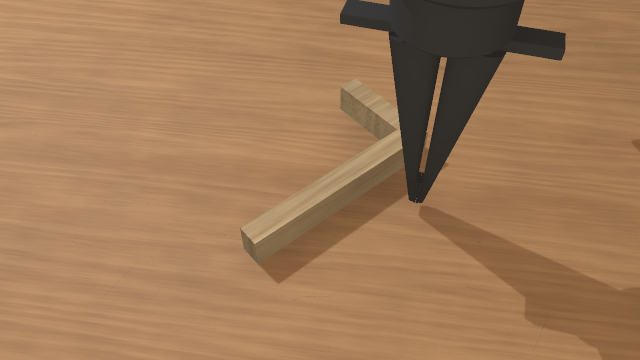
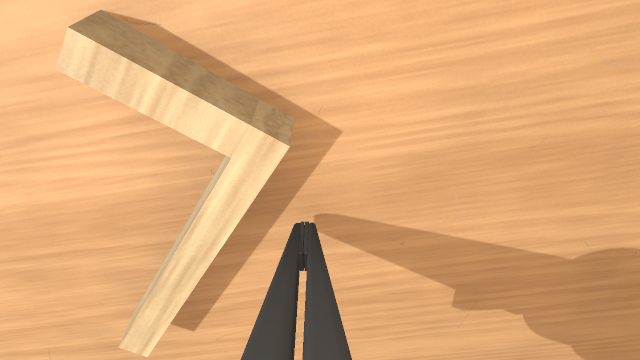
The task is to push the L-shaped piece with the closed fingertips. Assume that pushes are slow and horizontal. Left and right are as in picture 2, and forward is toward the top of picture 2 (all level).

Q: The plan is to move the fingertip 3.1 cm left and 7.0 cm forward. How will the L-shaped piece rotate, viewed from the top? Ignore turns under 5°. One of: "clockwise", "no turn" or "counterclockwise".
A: counterclockwise

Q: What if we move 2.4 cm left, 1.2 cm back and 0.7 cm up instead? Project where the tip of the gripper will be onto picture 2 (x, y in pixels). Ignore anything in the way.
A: [245, 262]

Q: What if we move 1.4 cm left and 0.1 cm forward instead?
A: [269, 228]

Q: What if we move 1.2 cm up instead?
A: [304, 250]

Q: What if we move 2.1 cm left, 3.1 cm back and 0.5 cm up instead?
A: [257, 290]

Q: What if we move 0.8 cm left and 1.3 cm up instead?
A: [282, 252]
